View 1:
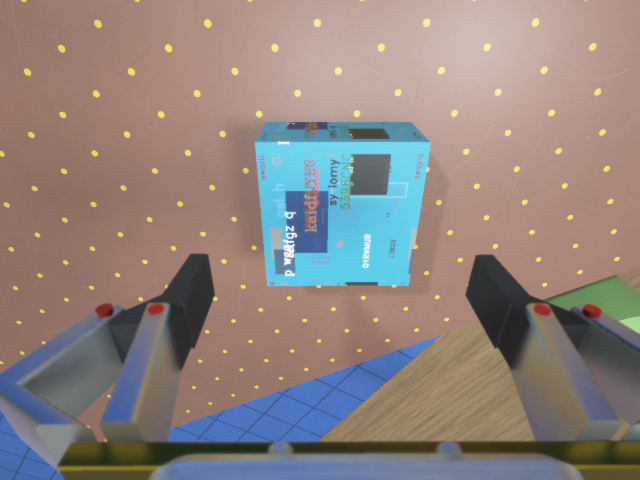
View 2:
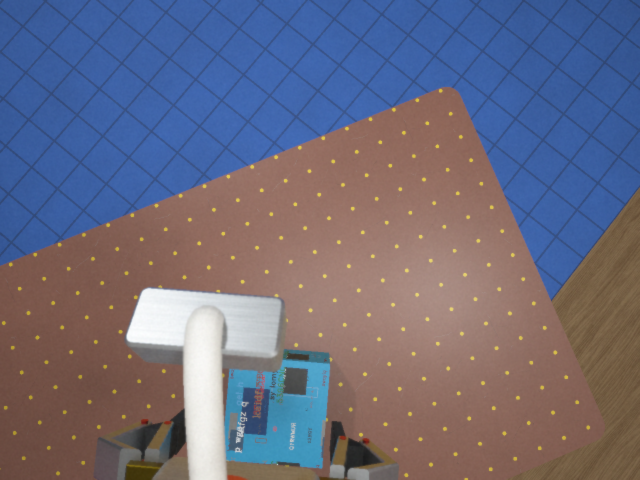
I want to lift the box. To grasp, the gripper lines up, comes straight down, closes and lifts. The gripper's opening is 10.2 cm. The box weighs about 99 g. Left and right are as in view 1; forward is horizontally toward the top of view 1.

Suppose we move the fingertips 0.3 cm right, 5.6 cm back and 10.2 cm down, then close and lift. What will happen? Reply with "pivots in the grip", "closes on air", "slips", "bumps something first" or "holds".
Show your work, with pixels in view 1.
Open fingertips: [263, 255] and [407, 256]
Their height above the table: 1.8 cm
Way in: clear.
The fingers overlap it by 2.9 cm from their tips.
Width at the pads: 9.1 cm
Once gripped, the pads press on it head-on.
Weight: about 99 g
Center of mass: [338, 205], 4.3 cm horizontally from the middle of where it's gripped
The pads can hold that.
Answer: holds
